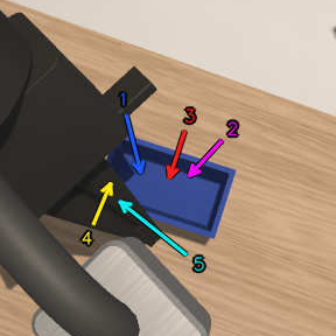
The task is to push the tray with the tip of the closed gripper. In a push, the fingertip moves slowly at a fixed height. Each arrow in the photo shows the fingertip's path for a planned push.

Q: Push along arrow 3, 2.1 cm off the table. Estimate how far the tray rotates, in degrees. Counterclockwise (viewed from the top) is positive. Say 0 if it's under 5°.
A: 0
